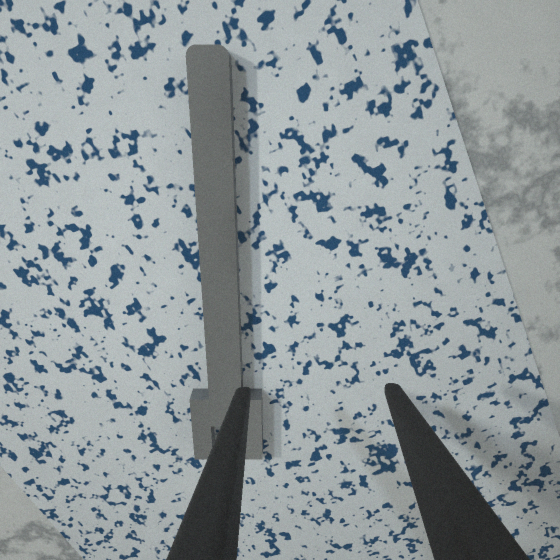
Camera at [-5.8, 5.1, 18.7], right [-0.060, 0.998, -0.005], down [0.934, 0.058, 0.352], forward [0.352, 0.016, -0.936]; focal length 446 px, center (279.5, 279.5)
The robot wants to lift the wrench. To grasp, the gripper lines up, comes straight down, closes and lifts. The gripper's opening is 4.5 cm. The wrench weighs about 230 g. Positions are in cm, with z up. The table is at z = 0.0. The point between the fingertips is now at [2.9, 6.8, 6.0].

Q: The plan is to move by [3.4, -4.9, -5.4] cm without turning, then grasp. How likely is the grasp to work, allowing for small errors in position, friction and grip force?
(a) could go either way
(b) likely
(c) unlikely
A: a

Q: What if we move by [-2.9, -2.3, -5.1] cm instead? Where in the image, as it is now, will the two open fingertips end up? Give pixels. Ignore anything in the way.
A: [207, 259] and [314, 256]

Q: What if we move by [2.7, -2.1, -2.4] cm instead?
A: [201, 410] and [311, 407]
